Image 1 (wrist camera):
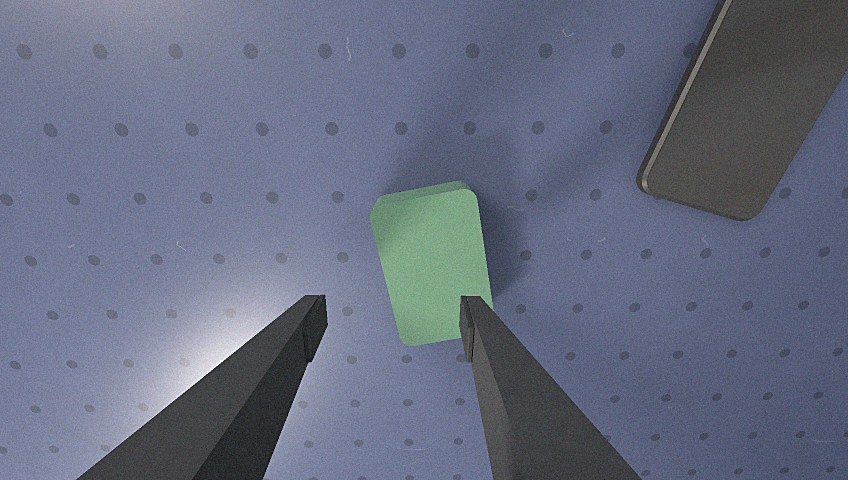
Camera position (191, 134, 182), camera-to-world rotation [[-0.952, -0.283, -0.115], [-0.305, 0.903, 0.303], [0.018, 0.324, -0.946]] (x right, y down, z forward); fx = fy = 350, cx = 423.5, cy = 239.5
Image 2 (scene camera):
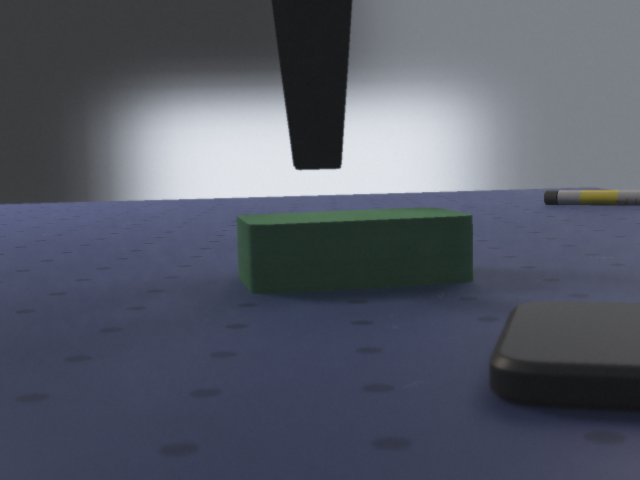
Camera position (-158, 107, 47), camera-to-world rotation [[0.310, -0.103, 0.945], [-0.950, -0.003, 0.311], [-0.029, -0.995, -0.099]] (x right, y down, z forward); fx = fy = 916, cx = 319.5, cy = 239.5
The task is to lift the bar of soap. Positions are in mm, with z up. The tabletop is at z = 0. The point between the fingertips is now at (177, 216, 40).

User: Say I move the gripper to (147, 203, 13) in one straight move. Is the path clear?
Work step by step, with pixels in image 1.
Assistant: Path of the gripper's tip: (393, 310) to (458, 277)
Height above the table: 40 mm to 13 mm
After 33 mm, a finger hits the bar of soap at (383, 273).
Answer: No
